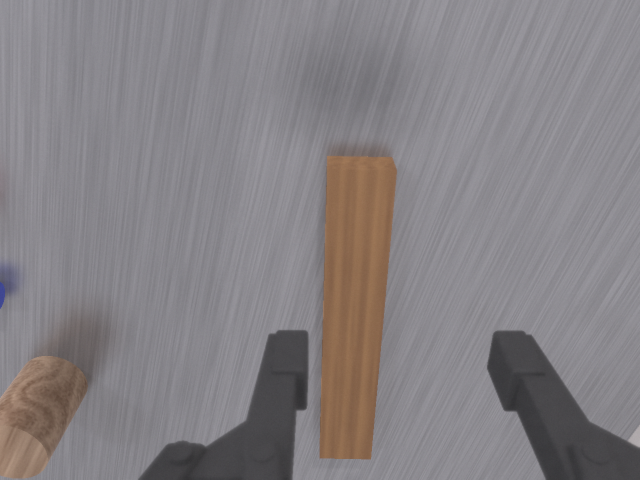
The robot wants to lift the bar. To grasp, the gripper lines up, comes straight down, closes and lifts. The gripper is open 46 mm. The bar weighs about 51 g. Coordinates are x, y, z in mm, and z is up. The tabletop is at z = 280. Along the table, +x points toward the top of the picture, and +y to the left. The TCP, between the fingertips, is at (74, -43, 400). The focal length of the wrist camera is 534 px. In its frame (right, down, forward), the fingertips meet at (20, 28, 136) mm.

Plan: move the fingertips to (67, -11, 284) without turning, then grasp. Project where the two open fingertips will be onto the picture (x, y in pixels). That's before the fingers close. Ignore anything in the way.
(243, 196) and (344, 196)

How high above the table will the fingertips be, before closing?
4 mm

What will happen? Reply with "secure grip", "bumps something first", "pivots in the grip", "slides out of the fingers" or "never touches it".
bumps something first
